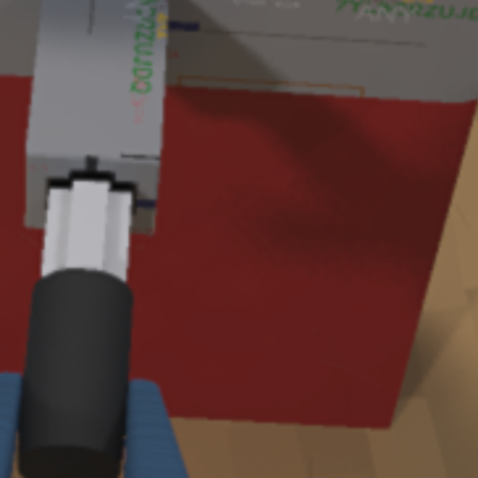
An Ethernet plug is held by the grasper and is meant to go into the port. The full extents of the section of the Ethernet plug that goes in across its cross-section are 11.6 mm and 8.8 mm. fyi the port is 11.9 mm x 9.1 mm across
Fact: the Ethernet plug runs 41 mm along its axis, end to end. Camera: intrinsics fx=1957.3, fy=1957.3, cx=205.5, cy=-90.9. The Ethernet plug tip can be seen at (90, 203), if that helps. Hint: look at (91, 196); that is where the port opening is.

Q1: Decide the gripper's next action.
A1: It's lined up and straight, so slide it straight in.
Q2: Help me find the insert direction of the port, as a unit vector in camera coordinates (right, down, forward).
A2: [0.02, -0.72, 0.69]
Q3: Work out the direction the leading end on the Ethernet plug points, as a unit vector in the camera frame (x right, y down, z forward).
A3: [0.03, -0.73, 0.69]
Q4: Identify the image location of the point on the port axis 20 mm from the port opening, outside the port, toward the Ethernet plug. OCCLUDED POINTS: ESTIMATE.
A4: (81, 316)
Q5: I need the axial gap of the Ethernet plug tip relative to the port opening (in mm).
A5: 1
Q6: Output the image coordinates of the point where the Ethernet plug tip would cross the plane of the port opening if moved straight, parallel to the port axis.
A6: (90, 195)
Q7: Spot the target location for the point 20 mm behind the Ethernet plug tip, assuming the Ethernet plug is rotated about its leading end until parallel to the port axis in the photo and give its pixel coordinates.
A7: (80, 323)
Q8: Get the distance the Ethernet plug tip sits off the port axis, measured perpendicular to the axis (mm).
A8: 0
